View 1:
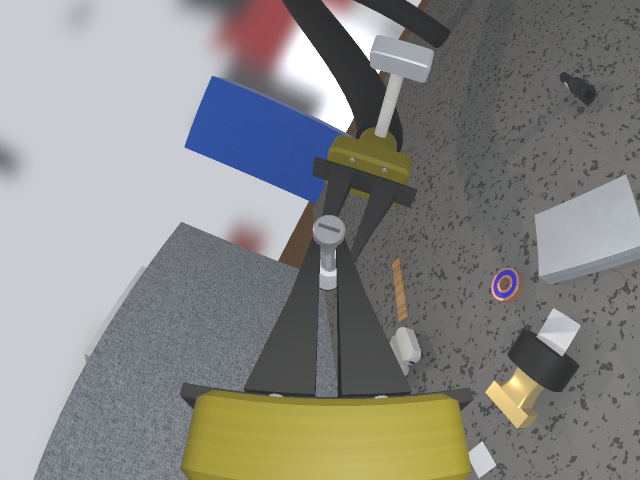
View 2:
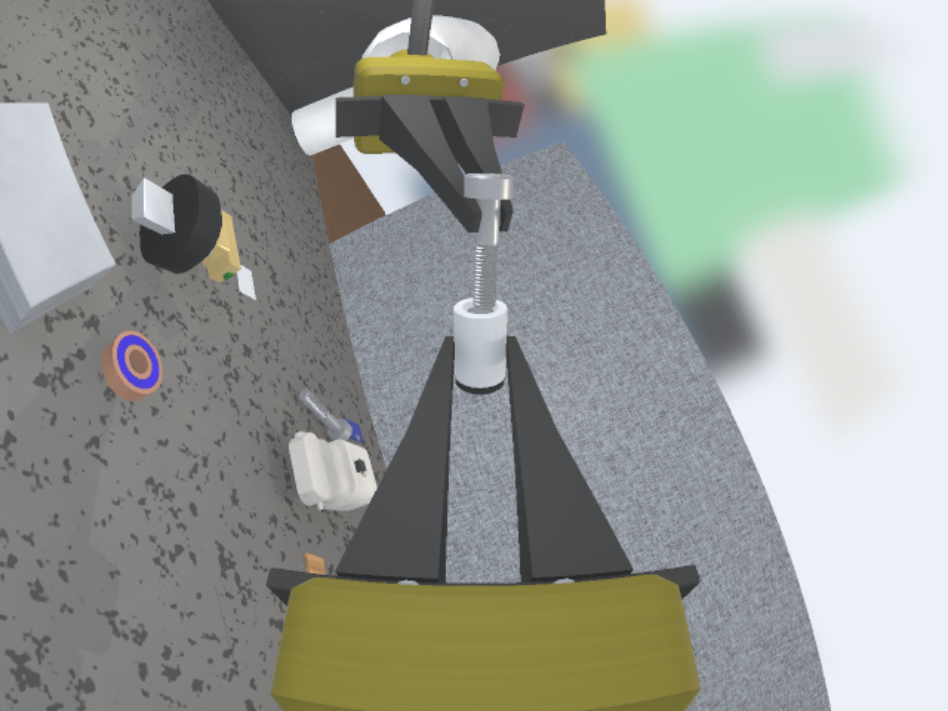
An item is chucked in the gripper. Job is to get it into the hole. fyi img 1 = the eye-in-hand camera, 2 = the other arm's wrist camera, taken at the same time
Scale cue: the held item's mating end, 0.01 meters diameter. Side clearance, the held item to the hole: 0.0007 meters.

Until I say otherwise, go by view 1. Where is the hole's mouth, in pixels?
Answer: (329, 262)
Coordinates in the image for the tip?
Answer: (327, 262)
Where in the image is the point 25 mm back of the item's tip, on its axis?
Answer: (328, 249)
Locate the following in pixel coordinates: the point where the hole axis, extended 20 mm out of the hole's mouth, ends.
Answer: (331, 251)
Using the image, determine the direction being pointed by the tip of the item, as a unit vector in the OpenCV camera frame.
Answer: [0.00, 0.44, 0.90]
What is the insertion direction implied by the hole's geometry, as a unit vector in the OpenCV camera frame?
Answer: [-0.03, 0.45, 0.89]
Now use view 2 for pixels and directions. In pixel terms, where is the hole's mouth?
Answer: (480, 306)
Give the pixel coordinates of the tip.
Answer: (484, 304)
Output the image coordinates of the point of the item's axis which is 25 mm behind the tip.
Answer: (486, 247)
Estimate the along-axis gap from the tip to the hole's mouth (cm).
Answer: 0.03 cm
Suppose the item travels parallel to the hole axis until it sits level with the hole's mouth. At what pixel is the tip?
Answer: (484, 305)
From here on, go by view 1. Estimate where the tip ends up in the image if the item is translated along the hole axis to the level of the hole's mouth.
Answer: (327, 263)
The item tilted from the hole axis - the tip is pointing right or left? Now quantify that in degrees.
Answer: Right, 2°
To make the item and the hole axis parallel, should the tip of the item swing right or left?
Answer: Left
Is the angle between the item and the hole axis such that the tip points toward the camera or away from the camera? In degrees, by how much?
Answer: Away, 1°
